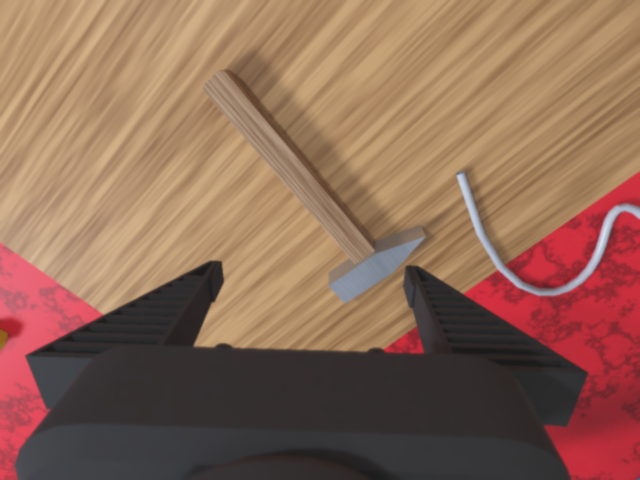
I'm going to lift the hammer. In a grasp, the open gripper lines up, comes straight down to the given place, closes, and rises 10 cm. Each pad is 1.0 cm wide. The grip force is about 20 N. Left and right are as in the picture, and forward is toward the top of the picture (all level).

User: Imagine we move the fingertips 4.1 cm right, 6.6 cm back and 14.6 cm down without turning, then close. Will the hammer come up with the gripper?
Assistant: Yes.

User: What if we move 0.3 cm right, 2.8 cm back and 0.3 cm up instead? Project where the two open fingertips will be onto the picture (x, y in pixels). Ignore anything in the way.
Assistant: (236, 333) and (406, 338)

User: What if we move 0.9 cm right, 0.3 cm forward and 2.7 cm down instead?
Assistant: (258, 235) and (415, 238)
